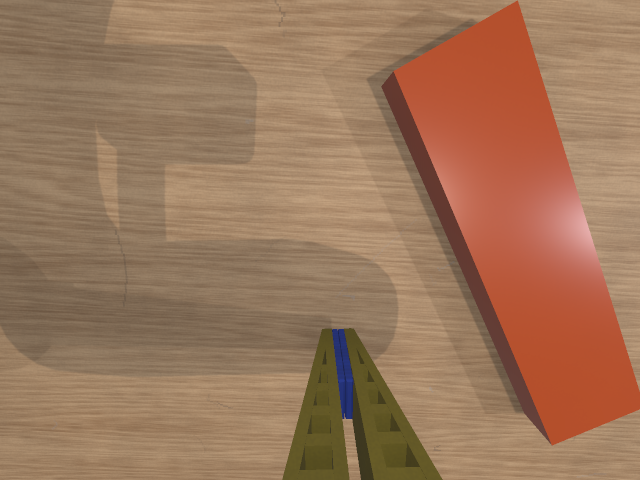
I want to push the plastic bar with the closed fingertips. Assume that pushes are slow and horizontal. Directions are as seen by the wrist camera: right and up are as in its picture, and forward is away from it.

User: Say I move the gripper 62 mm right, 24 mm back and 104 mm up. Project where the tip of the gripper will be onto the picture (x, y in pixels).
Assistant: [528, 58]

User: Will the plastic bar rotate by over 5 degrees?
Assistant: Yes.
